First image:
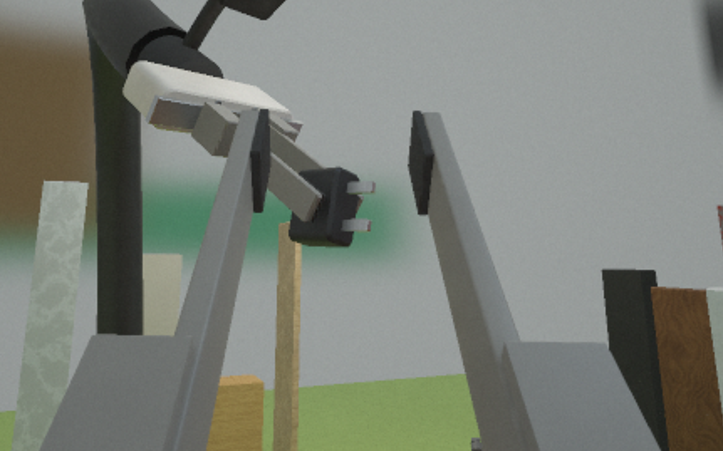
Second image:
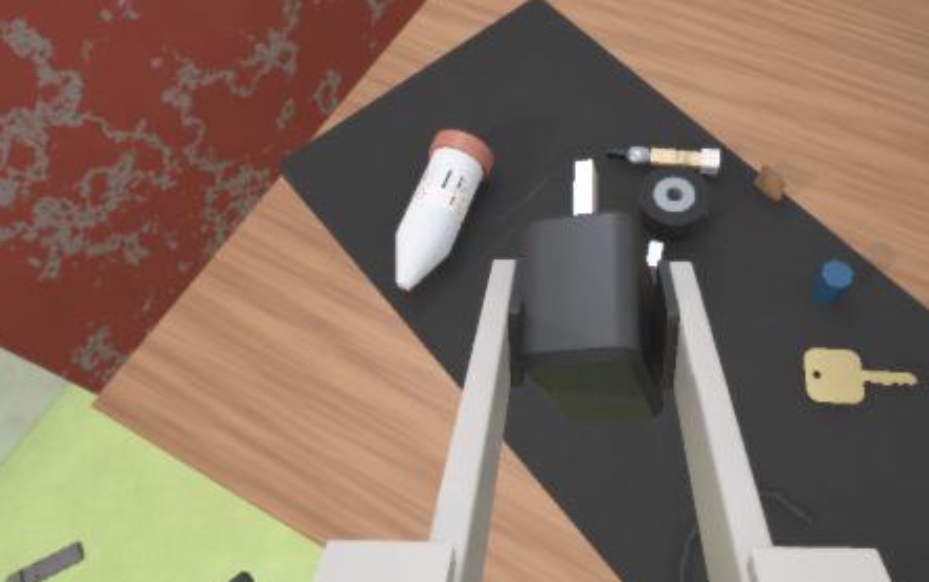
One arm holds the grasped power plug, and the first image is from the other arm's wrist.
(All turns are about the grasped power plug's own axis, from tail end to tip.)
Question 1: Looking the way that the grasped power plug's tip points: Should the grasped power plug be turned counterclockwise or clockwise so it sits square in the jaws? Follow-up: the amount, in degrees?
13.3 degrees clockwise
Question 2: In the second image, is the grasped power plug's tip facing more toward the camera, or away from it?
away
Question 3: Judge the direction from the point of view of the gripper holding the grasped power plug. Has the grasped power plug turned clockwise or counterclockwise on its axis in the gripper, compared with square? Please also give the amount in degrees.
13.3 degrees counterclockwise
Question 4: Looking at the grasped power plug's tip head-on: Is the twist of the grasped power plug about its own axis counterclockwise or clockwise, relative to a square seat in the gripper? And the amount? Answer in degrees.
13.3 degrees clockwise
